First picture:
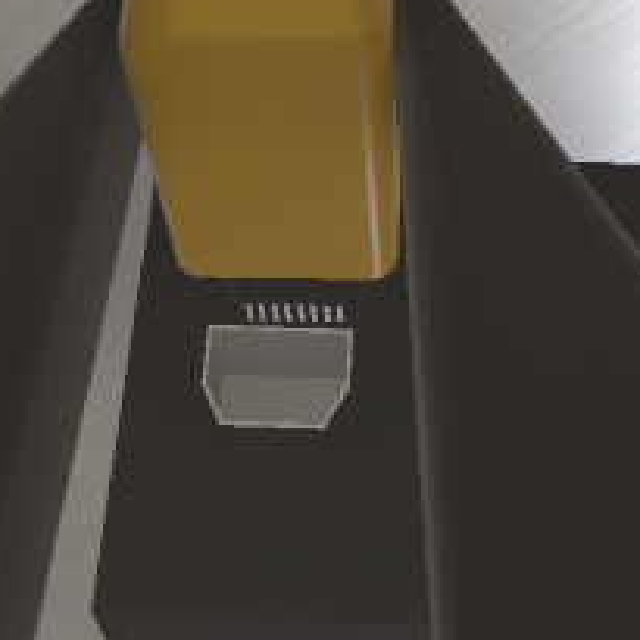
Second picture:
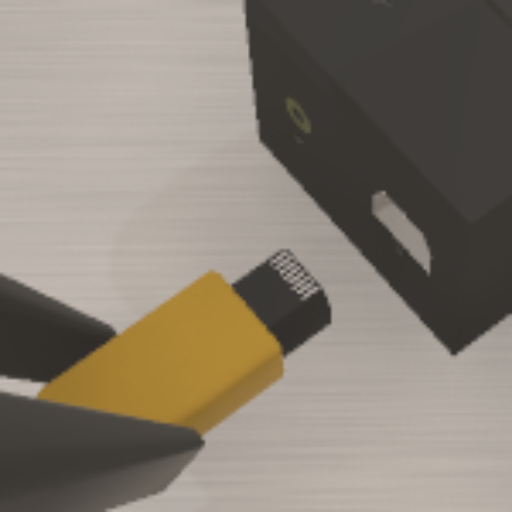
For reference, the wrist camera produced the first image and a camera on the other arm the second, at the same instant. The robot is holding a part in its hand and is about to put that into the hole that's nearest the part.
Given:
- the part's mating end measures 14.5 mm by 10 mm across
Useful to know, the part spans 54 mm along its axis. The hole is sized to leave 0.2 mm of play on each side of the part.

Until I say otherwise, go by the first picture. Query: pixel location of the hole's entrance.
(276, 376)

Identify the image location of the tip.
(299, 275)

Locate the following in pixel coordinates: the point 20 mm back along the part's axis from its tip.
(284, 174)

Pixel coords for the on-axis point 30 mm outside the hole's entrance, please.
(253, 244)

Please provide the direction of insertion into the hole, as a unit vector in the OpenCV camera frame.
[0.02, 0.60, 0.80]

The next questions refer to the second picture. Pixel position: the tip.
(306, 281)

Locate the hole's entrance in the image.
(402, 228)

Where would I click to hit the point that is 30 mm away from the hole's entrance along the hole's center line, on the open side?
(266, 325)

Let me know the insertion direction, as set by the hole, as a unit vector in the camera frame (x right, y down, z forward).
[0.79, -0.55, 0.28]

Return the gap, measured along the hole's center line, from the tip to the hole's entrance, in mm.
18.9

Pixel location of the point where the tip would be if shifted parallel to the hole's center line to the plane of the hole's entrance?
(389, 221)

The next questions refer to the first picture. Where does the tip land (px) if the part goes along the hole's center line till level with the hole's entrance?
(309, 355)

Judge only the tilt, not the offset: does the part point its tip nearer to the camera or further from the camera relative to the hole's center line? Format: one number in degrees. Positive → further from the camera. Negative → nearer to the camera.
0

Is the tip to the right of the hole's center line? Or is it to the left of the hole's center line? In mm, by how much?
3.9 mm right

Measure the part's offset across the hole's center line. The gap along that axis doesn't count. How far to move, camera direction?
1.7 mm toward the camera.
